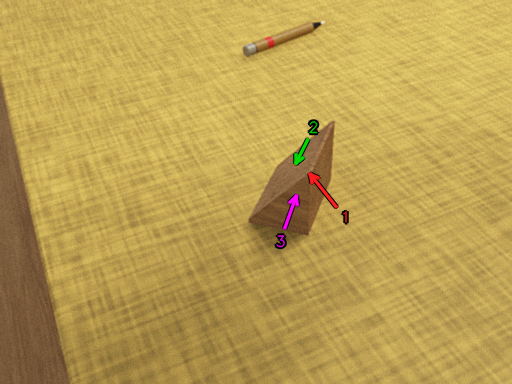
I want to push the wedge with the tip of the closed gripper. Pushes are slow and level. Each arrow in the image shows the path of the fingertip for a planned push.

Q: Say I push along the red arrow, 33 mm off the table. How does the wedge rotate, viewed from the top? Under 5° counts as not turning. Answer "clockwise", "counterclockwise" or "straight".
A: clockwise
